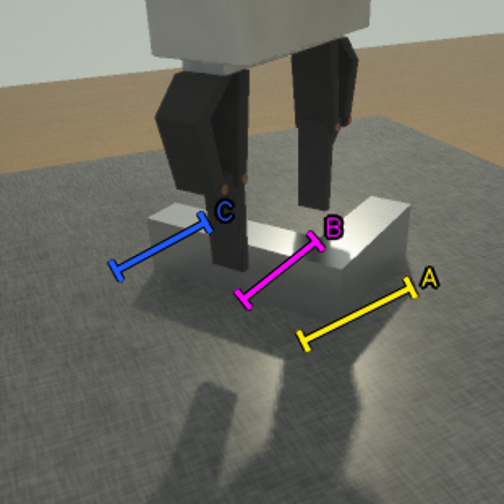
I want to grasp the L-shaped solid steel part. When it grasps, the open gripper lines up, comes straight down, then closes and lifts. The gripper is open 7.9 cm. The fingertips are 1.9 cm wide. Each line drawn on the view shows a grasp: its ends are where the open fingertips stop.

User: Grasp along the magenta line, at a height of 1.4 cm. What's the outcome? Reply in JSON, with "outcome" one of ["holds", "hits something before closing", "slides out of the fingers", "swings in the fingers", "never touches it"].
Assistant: {"outcome": "holds"}
